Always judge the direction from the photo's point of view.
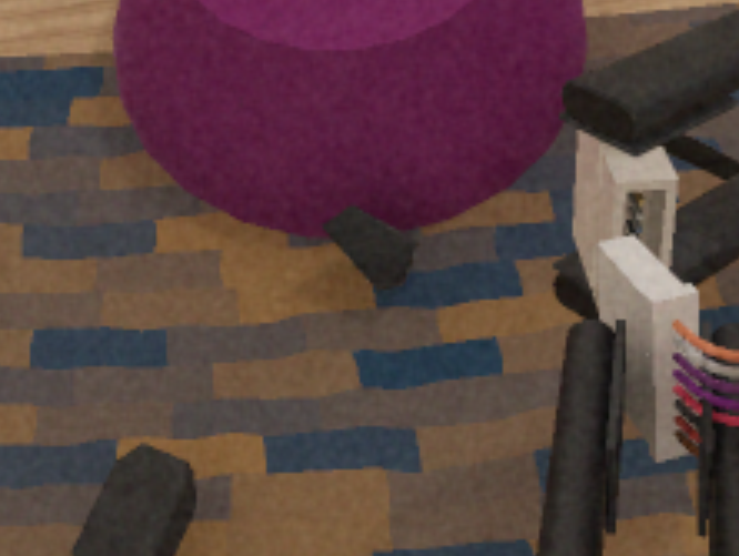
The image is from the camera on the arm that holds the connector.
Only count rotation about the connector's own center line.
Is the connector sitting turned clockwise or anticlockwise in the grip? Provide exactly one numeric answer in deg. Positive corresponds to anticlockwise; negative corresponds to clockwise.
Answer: +3
